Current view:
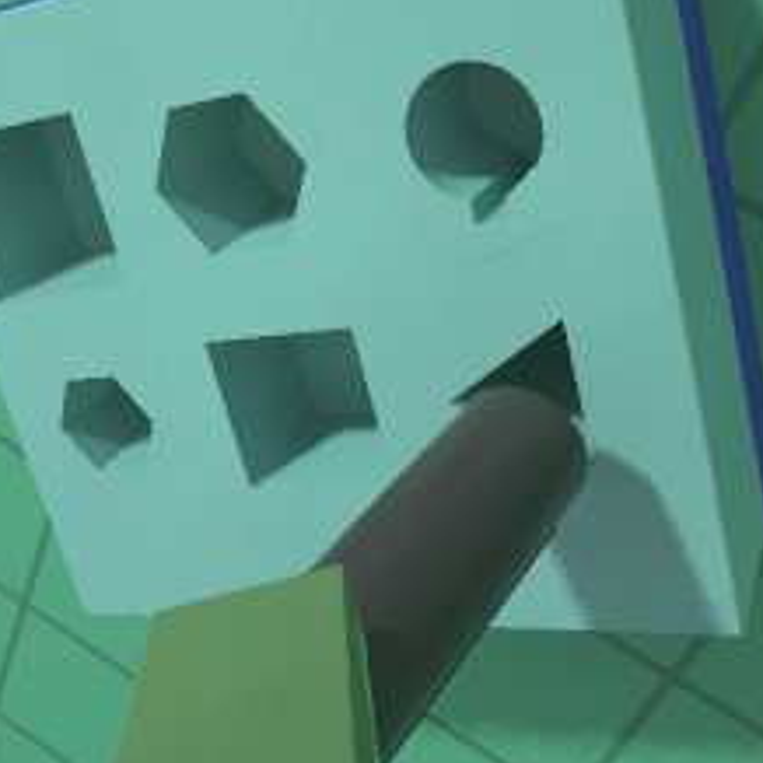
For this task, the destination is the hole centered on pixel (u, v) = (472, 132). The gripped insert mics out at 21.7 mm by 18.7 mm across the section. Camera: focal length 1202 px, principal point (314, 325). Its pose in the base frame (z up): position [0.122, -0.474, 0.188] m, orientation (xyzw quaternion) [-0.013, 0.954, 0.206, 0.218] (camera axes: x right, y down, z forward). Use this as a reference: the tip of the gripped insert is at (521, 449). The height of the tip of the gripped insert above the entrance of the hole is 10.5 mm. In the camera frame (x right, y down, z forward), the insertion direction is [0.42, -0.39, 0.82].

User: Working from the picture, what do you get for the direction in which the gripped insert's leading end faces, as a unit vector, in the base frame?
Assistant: [-0.13, -0.05, -0.99]
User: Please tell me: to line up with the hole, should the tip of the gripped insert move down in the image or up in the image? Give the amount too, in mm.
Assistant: up, 39.1 mm
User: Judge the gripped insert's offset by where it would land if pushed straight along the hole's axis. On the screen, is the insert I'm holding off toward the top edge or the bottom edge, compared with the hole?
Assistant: bottom
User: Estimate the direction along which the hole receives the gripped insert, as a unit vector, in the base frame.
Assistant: [0.00, 0.00, -1.00]
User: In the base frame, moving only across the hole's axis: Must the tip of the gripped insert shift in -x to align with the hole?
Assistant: no
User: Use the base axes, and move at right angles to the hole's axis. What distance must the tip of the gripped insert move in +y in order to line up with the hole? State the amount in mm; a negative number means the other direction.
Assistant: -39.9
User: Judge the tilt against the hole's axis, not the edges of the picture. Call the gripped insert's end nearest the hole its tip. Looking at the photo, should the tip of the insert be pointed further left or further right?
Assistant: It should be pointed further left.
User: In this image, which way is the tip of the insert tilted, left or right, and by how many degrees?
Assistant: Right, 7 degrees
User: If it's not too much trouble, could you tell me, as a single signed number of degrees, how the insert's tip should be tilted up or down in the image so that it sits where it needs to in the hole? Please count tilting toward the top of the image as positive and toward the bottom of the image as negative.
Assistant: -3°
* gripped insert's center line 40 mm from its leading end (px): (371, 628)
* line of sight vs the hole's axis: 23°
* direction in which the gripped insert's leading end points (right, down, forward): [0.54, -0.41, 0.74]
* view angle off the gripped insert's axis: 40°
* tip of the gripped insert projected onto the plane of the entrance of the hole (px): (542, 414)
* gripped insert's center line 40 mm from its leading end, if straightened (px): (415, 626)
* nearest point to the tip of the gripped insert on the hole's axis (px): (445, 154)
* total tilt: 8°
